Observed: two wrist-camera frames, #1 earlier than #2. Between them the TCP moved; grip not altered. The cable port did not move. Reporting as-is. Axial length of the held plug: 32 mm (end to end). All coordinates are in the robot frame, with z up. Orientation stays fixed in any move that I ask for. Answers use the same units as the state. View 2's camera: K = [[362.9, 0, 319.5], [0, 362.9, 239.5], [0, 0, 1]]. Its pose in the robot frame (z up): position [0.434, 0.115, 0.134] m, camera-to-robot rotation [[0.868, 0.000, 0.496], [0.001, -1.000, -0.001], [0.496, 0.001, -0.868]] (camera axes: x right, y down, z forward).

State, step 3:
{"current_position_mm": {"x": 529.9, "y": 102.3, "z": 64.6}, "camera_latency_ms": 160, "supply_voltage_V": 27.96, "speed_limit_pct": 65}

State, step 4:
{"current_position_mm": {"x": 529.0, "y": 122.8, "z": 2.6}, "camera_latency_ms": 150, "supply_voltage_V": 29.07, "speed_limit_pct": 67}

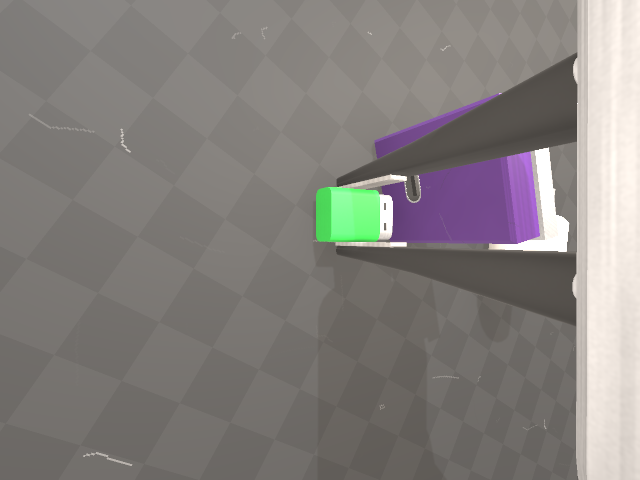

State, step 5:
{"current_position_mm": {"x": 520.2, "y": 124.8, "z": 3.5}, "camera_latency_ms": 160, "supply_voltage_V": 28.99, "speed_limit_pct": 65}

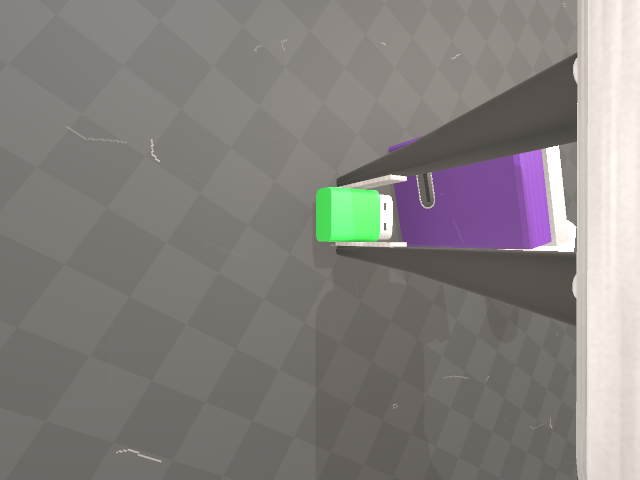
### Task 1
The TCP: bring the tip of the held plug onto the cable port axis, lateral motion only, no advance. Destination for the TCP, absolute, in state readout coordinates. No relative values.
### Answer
{"x": 517.9, "y": 135.9, "z": 14.8}
